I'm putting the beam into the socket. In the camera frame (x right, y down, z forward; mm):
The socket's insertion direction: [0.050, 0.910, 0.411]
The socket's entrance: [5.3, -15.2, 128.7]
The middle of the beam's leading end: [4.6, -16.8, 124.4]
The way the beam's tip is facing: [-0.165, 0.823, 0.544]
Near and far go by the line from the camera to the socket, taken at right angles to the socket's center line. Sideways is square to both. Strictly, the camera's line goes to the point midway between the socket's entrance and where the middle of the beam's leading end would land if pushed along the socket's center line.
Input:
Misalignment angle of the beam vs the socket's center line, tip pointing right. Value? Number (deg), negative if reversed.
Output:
-13

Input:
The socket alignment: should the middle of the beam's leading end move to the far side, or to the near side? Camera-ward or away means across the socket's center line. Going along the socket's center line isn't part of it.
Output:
Far side

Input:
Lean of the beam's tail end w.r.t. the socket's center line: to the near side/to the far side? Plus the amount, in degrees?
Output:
Near side, 9°

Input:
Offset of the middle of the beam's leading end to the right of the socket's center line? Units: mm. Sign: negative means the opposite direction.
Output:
-0.5
